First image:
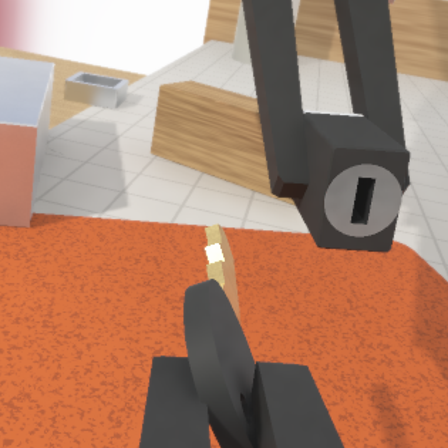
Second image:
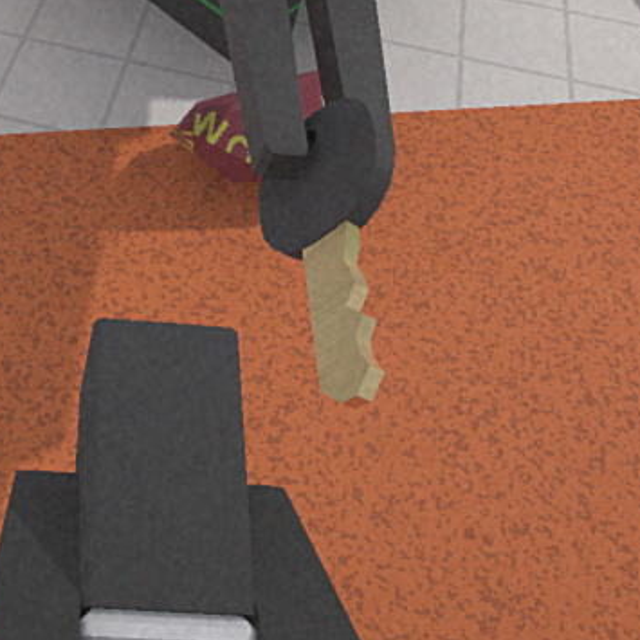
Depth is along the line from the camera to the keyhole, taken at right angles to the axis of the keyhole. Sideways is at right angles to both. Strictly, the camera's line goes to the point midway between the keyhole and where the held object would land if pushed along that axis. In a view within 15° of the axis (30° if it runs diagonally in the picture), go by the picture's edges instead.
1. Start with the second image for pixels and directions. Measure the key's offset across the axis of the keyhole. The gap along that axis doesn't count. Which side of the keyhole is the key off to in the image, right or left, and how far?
Right, 23.2 mm

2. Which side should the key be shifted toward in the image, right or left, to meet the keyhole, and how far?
Left, 23.2 mm

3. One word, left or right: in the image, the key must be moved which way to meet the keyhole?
left

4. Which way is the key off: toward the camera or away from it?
Away from the camera, 15.9 mm.

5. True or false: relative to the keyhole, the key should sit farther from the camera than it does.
False

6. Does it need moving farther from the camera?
No.

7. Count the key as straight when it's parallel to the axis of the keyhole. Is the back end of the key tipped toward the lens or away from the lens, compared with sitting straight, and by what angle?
Away from the lens, 6.0°
